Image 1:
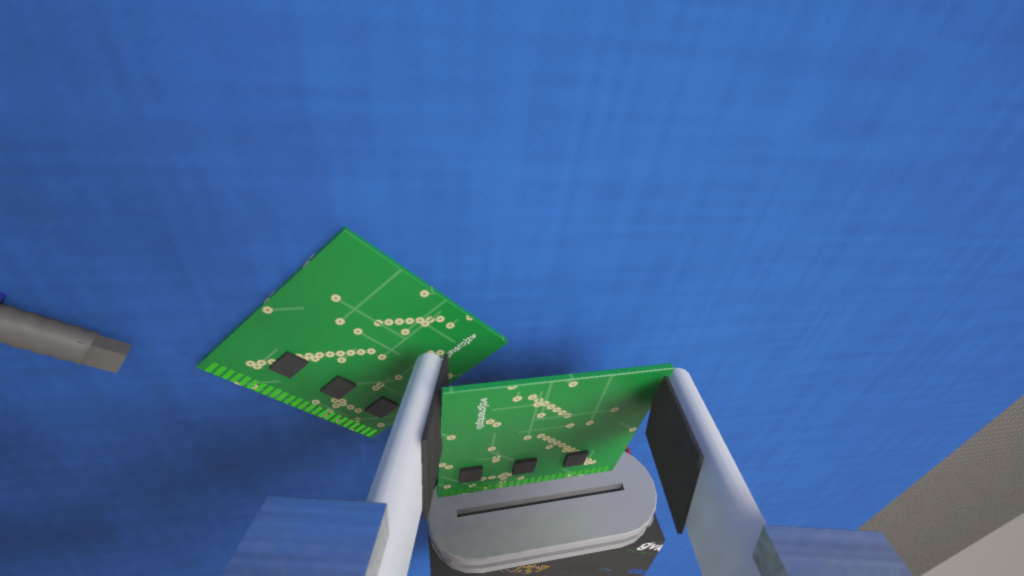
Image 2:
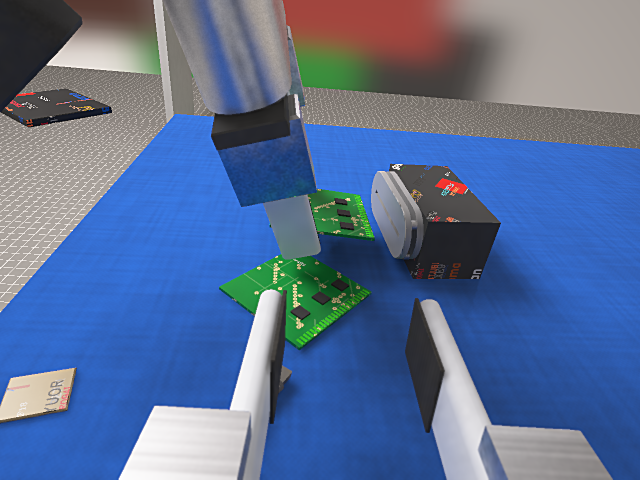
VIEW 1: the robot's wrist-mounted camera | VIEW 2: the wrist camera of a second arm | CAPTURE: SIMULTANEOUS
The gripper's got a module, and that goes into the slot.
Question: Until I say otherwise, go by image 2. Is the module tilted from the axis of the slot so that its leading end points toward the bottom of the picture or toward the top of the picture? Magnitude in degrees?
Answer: 6 degrees down
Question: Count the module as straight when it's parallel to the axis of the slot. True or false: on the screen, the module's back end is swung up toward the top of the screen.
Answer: True
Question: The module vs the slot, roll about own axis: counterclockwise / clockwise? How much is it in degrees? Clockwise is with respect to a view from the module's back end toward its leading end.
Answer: 2 degrees counterclockwise
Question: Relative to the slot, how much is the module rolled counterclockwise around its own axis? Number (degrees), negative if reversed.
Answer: 2
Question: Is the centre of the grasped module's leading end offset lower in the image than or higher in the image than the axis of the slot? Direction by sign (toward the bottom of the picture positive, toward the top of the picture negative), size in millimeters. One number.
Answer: 3
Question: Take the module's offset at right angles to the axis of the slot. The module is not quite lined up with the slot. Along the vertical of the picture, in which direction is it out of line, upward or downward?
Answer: Downward
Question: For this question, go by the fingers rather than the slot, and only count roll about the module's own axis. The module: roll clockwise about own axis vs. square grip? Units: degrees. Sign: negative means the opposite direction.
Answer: -14
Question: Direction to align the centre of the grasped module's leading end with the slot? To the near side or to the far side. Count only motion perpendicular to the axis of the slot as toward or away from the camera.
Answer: far side
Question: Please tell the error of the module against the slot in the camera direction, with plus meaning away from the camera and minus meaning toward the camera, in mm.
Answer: -5 mm
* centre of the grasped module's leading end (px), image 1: [527, 481]
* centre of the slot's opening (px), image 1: [542, 499]
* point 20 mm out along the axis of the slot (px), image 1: [549, 464]
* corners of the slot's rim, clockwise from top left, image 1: [456, 509], [622, 482], [624, 490], [457, 517]
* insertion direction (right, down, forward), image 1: [-0.05, 0.75, 0.66]
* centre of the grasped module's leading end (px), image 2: [366, 215]
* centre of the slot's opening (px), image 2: [386, 211]
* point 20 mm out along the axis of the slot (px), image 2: [351, 210]
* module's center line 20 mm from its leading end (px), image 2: [330, 210]
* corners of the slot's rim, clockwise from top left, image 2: [376, 189], [399, 234], [398, 237], [375, 192]
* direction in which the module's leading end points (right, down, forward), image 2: [0.98, 0.13, 0.14]
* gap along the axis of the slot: 13 mm
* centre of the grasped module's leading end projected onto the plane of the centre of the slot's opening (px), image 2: [388, 216]
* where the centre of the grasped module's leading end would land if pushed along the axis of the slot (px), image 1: [524, 502]
